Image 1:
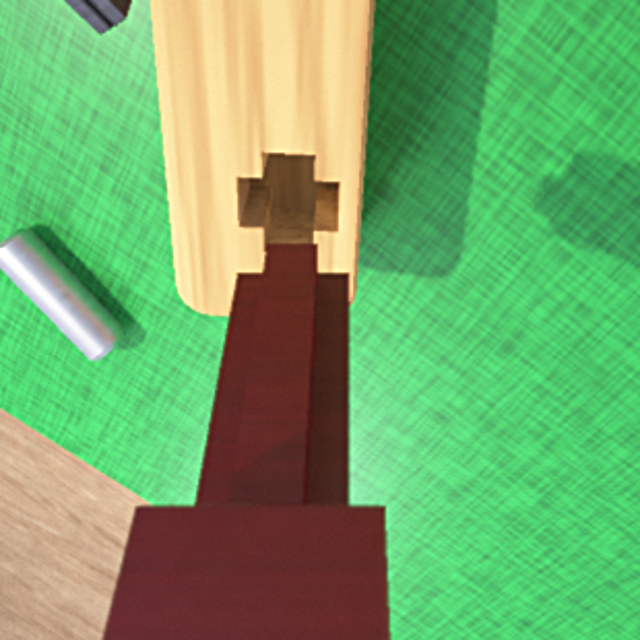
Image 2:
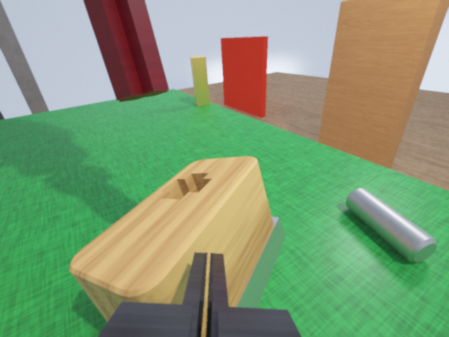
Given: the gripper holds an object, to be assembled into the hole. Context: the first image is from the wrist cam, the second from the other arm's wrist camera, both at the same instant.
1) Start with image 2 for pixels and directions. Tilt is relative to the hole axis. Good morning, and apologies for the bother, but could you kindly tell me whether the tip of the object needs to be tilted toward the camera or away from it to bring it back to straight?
Away
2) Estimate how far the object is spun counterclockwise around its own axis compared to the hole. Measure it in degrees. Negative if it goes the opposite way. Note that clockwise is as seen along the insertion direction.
+3
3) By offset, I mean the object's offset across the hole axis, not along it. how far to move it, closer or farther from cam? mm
closer, 3.5 mm
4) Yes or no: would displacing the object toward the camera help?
Yes
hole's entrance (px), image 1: (288,205)
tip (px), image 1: (294,292)
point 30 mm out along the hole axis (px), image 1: (280,251)
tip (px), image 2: (144,95)
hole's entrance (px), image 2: (186,185)
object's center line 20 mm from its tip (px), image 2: (130,52)
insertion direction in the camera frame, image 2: [0.29, 0.88, 0.37]
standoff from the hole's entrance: 51.2 mm
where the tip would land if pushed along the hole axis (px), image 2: (180,184)
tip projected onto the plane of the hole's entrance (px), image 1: (305,206)
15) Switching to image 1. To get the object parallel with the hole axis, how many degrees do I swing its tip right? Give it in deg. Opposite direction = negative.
+1
